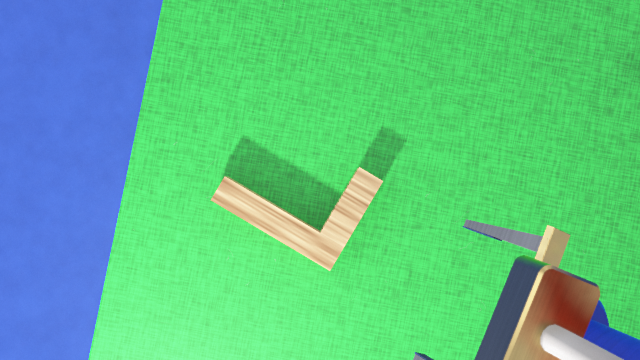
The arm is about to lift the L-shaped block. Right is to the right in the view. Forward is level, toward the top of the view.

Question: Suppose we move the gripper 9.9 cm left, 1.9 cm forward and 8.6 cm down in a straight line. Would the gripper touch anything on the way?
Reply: No.
